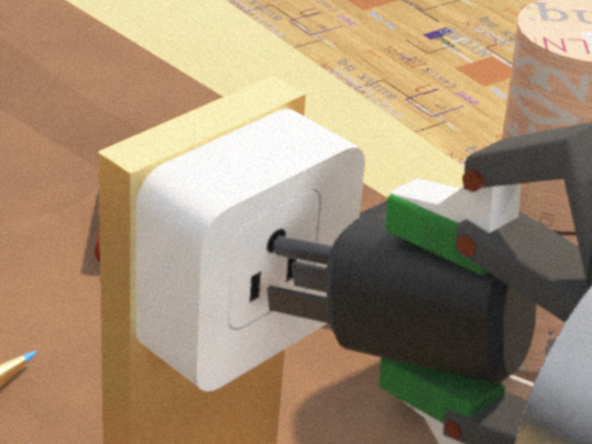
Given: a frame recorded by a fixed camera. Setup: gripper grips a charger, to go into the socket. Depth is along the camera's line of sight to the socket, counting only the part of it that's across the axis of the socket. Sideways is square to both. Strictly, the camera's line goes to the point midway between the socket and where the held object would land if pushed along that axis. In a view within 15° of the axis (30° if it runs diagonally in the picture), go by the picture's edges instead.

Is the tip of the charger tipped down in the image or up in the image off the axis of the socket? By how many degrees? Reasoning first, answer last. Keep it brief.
Tip at (279, 266)
50 mm back along its center line: (474, 306)
If it were straight, that would be at (439, 372)
The difference has a component of 74.8 px up in the image
At about 4.51 px/mm, that's 74.8 / 4.51 = 16.6 mm
Its back end leans asin(16.6 / 50) = 19° that way, so its tip points down in the image
=> 19° down
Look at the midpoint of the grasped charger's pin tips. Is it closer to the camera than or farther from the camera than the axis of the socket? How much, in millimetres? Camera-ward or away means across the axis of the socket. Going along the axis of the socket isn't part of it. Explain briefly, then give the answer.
Tip at (279, 266), socket at (274, 260)
Gap along the axis ≈ 3.8 mm
Pushed straight in, it lands at (268, 259)
Its miss has a component of 5.9 px closer to the camera
Scale that way ≈ 2.24 px/mm
Offset = 5.9 / 2.24 = 2.6 mm
=> 2.6 mm closer
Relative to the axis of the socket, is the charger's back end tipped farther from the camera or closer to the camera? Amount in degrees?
3° farther
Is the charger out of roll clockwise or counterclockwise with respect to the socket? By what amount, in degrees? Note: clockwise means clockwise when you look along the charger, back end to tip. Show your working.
Across its tip, its midline runs from (276, 236) to (282, 296)
Matched to the socket, that would run from (276, 237) to (282, 295)
So it's rolled about 2° clockwise
=> 2° clockwise
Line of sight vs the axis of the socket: 57°
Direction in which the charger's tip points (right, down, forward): [-0.84, -0.15, 0.52]
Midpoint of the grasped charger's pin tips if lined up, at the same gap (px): (285, 267)
